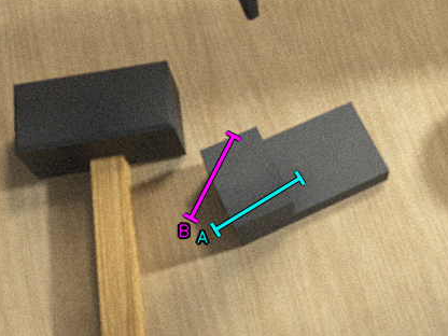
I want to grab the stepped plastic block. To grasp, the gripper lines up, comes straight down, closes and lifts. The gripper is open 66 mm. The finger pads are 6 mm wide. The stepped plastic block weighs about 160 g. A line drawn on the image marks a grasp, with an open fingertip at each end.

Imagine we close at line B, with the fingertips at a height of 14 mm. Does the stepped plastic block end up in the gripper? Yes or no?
No
